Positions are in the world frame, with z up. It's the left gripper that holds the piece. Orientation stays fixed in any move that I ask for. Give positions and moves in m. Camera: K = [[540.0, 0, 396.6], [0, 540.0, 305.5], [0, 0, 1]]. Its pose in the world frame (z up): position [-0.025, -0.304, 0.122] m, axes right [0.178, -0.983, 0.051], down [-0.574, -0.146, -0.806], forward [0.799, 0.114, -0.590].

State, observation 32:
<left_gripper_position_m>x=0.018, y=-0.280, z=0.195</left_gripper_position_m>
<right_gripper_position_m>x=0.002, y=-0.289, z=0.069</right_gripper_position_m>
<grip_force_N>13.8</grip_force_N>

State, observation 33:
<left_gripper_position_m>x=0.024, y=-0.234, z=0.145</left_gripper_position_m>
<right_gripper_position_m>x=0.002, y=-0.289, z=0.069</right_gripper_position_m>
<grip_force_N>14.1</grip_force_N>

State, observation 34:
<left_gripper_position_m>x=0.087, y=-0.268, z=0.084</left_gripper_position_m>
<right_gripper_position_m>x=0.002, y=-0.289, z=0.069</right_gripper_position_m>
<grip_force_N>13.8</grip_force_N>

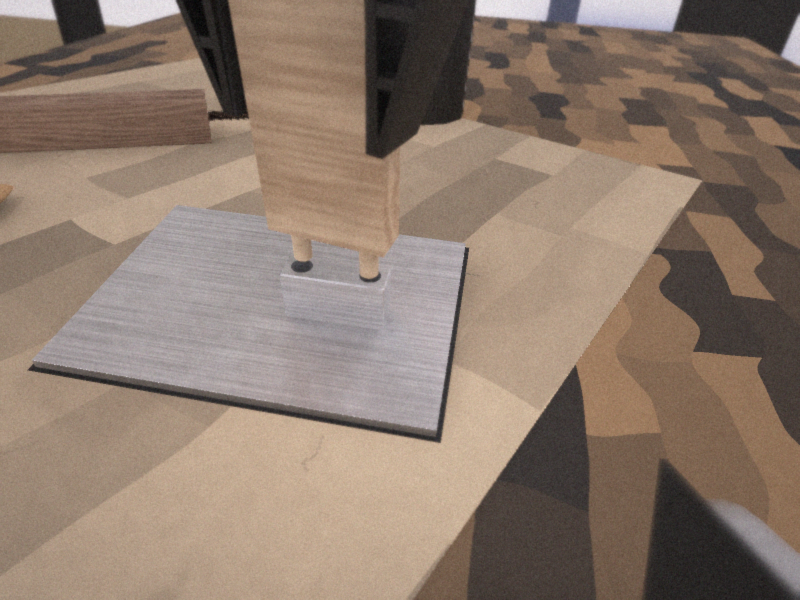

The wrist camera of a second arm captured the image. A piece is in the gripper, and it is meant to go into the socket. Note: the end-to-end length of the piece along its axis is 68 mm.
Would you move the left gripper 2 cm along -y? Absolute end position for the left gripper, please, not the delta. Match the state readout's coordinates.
x=0.087, y=-0.288, z=0.084
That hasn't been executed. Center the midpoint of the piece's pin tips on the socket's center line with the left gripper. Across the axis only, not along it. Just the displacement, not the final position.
x=0.003, y=0.001, z=0.000
